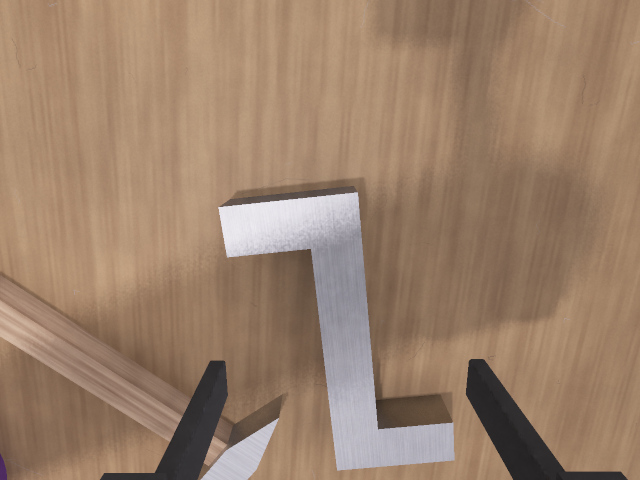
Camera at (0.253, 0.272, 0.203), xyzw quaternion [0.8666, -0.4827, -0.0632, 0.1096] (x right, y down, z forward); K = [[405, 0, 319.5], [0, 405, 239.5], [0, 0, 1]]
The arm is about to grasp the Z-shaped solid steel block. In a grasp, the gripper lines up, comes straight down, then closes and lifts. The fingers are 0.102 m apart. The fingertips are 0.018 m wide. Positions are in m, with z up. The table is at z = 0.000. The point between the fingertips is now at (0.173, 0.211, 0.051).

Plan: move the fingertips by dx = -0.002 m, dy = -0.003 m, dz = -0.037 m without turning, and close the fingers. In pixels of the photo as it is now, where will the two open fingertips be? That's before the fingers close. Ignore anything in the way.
(247, 342) and (444, 341)

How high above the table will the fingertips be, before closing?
0.014 m

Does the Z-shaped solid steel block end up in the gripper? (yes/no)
yes
